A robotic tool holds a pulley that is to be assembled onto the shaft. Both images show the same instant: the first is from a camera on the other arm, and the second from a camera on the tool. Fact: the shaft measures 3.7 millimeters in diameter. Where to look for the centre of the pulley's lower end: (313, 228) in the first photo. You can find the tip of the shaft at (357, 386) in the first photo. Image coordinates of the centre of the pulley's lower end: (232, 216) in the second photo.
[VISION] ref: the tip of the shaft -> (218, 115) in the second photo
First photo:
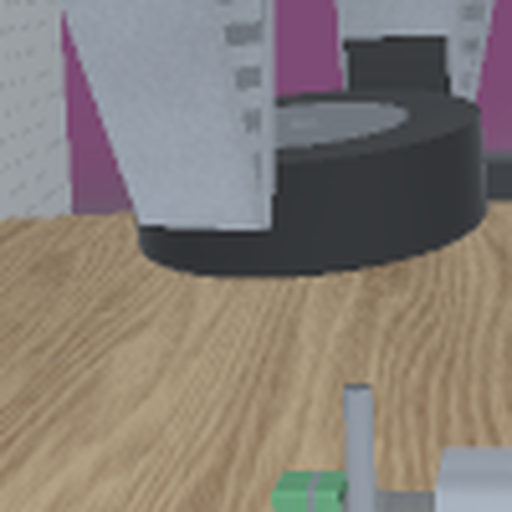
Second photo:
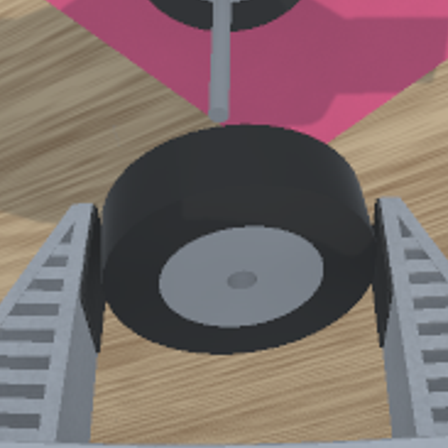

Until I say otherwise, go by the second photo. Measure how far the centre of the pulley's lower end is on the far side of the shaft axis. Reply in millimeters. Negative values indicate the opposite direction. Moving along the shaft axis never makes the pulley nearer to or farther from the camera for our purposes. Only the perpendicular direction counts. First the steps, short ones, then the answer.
The second photo: leading end at (232, 216), shaft at (218, 115)
The first photo: leading end at (313, 228), shaft at (357, 386)
Let g be the gap along the axis, d the offset away from the second photo's camera, and s the offset to the right in the second photo
s ≈ 2.7 mm
In the second photo it looks 16.7 mm out along the axis: 0.67 g + 0.74 d - 0.01 s = 16.7
In the first photo it looks 19.7 mm out along the axis: 0.97 g + 0.14 d - 0.22 s = 19.7
Solving: g = 20.3 mm, d = 4.2 mm
Final answer: 4.2

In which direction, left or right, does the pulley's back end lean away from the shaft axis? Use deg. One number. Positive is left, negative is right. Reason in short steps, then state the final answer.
Leading end at (232, 216)
10 mm back along its center line: (239, 264)
If it were straight, that would be at (232, 264)
The difference has a component of 7.2 px right
At about 6.36 px/mm, that's 7.2 / 6.36 = 1.1 mm
Its back end leans asin(1.1 / 10) = 6° that way, so its leading end points left
Final answer: -6

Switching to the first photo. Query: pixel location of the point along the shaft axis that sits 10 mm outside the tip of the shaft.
(354, 309)

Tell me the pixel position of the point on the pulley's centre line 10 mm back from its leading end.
(305, 149)

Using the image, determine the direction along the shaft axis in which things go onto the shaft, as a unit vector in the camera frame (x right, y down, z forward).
[0.03, 0.96, 0.28]

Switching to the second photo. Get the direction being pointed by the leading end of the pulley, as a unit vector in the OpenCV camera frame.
[-0.15, -0.66, 0.73]

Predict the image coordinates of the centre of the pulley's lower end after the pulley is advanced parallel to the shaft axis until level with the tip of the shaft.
(233, 131)

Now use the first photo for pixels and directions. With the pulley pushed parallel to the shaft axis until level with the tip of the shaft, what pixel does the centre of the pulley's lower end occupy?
(320, 388)
